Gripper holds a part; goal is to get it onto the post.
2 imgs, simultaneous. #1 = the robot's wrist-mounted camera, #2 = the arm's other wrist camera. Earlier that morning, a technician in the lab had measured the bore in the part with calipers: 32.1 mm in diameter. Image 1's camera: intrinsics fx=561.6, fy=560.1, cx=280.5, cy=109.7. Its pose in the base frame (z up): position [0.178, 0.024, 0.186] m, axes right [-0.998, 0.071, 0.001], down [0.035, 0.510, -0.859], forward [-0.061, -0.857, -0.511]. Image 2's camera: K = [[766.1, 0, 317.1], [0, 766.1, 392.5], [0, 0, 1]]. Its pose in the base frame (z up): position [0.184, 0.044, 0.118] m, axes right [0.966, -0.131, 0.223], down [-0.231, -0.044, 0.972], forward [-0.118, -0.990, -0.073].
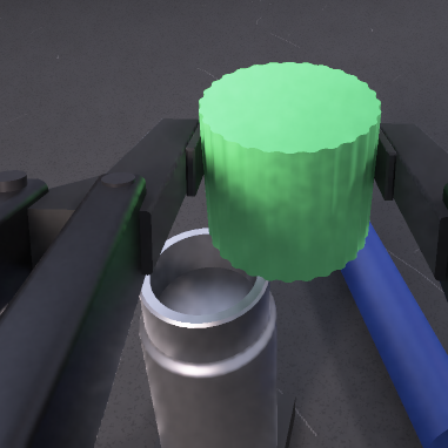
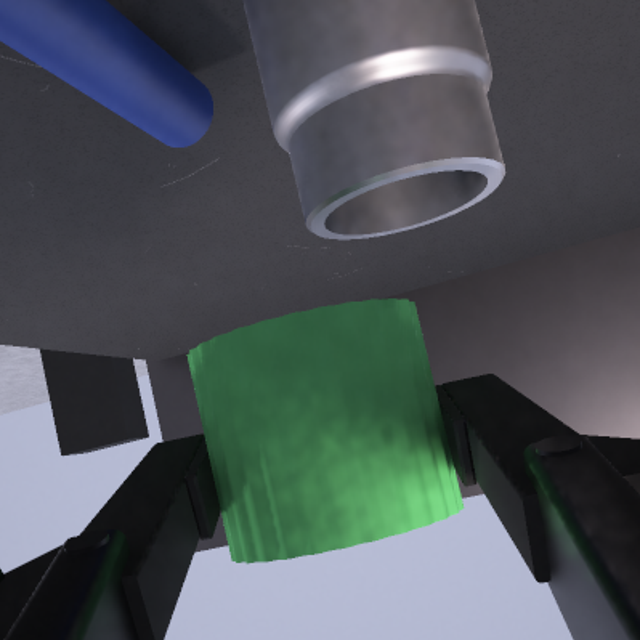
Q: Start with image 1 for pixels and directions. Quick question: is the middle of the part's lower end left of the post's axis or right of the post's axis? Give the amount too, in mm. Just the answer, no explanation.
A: 19.9 mm right
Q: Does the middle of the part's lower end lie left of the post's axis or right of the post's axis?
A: right
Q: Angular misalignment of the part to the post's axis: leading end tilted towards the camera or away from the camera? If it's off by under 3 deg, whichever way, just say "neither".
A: neither
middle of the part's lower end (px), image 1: (288, 221)
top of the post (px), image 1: (204, 271)
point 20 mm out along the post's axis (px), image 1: (198, 206)
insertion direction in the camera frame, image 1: [0.00, 0.86, 0.51]
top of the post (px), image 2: (405, 205)
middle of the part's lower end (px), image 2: (301, 332)
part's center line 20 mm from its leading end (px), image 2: (331, 459)
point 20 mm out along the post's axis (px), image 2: (435, 331)
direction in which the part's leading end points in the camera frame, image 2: [-0.22, -0.97, 0.07]
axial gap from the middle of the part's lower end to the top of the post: 15.4 mm
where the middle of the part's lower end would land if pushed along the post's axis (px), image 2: (279, 236)
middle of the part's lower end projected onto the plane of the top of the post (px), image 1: (287, 270)
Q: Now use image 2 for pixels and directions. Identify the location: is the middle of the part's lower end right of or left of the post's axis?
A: left
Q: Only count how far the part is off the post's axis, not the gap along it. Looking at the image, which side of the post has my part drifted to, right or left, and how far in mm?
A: Left, 19.9 mm
